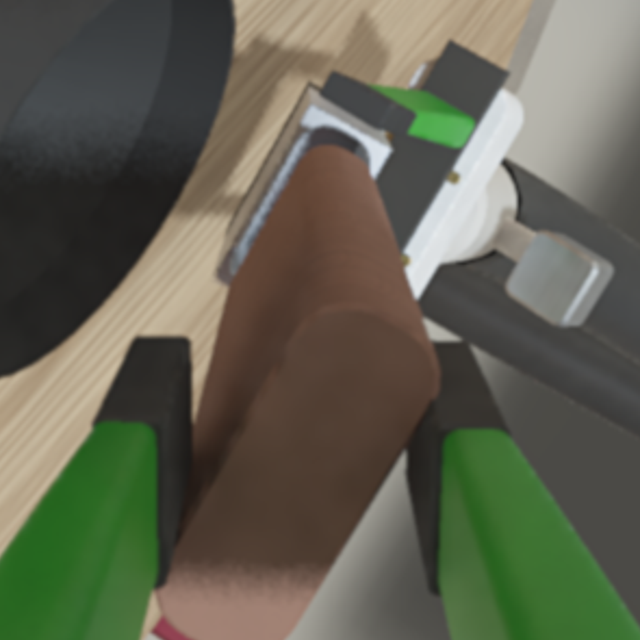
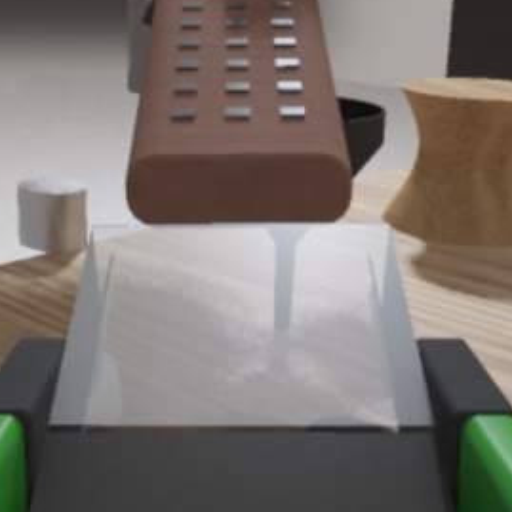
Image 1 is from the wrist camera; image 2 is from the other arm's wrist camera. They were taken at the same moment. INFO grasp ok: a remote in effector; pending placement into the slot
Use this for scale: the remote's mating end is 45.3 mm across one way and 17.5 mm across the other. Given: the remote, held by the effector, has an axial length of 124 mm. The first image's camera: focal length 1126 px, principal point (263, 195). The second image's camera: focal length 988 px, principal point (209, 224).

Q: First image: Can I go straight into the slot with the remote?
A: Yes. It's lined up and straight, so slide it straight in.
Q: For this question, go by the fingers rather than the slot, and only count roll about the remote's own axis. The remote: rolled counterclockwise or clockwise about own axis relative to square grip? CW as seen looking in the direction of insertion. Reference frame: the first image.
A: Clockwise
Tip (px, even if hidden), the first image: (299, 241)
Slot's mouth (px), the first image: (300, 215)
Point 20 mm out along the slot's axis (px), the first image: (299, 233)
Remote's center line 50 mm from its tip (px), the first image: (297, 304)
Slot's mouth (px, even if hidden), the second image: (240, 275)
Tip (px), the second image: (238, 193)
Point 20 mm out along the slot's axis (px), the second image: (239, 213)
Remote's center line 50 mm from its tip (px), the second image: (237, 83)
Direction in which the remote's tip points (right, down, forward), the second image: [-0.02, 0.56, -0.83]
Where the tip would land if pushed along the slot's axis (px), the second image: (238, 275)
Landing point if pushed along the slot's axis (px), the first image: (299, 216)
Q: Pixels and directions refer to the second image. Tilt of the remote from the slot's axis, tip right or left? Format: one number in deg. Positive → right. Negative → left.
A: 0
